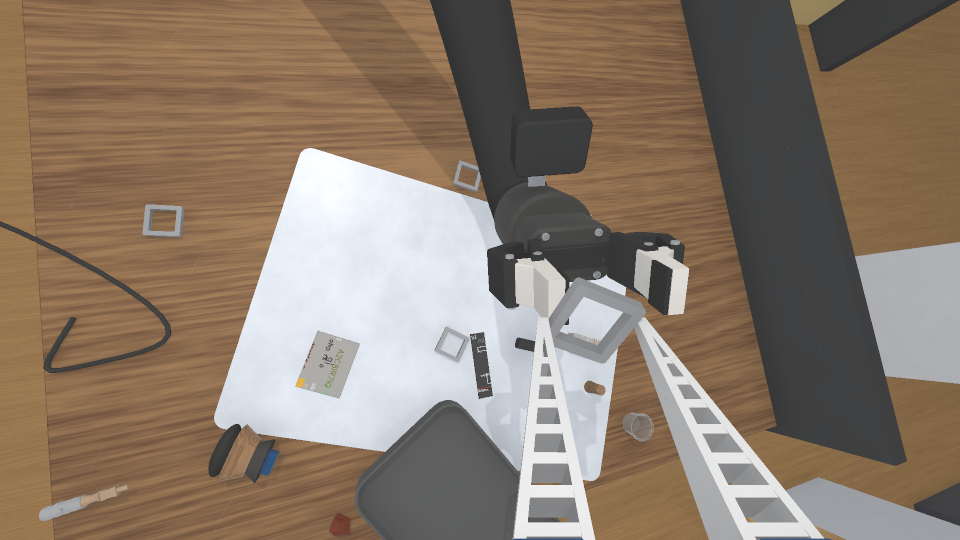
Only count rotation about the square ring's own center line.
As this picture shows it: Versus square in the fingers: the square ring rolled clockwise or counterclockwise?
Clockwise
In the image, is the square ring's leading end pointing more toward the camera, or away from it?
Away
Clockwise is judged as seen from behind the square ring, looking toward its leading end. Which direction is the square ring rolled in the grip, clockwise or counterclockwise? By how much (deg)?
Clockwise, 24 degrees
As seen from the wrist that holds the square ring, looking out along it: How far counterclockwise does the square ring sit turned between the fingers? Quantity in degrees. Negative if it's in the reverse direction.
-24
